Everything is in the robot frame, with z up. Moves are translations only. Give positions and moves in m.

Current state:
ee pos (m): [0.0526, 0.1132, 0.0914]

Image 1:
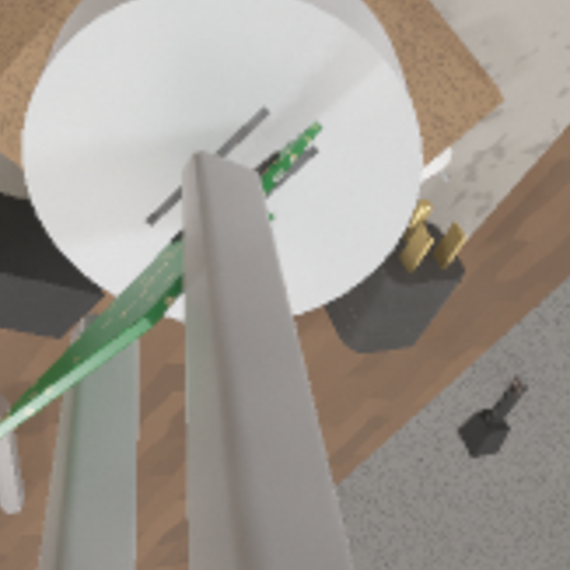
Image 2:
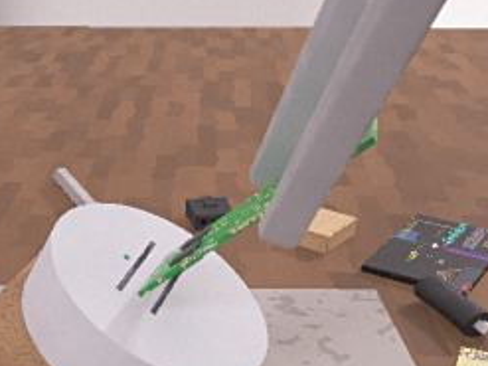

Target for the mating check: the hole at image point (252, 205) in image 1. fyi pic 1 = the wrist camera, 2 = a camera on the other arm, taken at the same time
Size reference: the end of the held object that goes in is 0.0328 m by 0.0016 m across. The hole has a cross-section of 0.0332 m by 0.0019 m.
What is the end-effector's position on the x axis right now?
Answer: 0.0526
